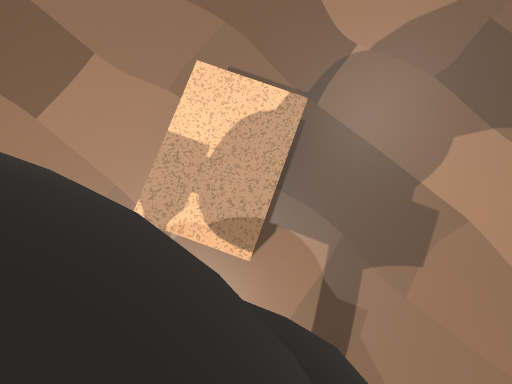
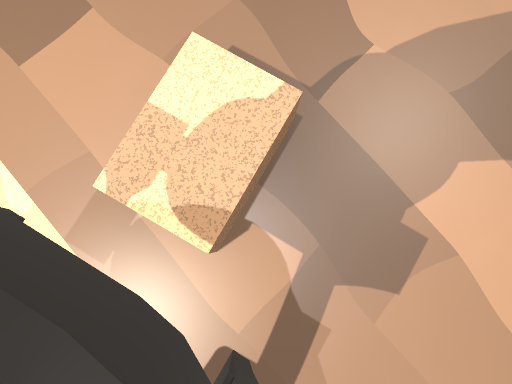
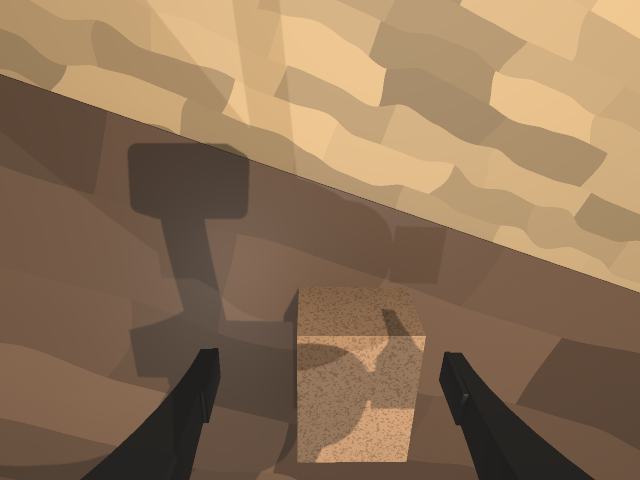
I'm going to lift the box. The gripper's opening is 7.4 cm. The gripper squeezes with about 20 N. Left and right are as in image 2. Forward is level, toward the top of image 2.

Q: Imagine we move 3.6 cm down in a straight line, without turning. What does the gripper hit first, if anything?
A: Nothing
